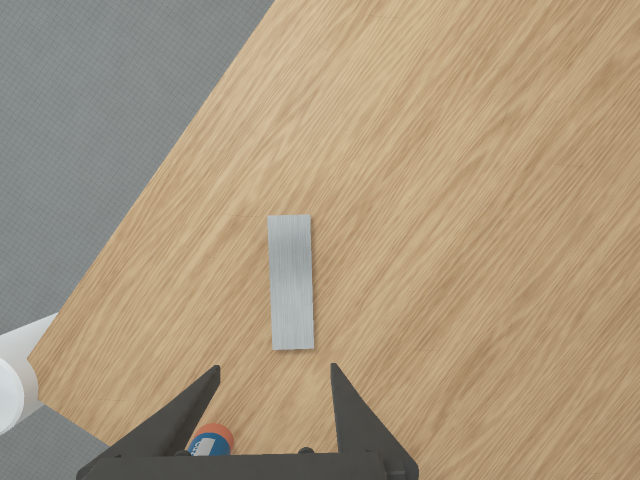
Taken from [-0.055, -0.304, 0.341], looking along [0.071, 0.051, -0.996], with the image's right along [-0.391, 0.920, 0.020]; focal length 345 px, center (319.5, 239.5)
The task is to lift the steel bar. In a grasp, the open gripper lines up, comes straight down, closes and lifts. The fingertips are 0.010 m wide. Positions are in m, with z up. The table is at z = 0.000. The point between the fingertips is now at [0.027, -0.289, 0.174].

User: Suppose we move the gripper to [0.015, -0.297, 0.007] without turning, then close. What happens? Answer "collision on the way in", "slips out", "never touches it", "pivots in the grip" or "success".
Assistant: success

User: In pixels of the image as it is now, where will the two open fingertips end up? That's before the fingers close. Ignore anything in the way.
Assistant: [263, 279] and [320, 278]

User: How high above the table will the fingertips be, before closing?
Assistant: 0.007 m

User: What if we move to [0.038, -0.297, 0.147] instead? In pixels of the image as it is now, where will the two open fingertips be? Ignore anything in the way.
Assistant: [213, 364] and [308, 362]

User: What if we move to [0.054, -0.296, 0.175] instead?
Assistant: [187, 420] and [297, 417]

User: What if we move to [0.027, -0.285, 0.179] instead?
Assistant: [227, 382] and [340, 379]

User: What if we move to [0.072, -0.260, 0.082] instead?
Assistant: [265, 384] and [336, 382]
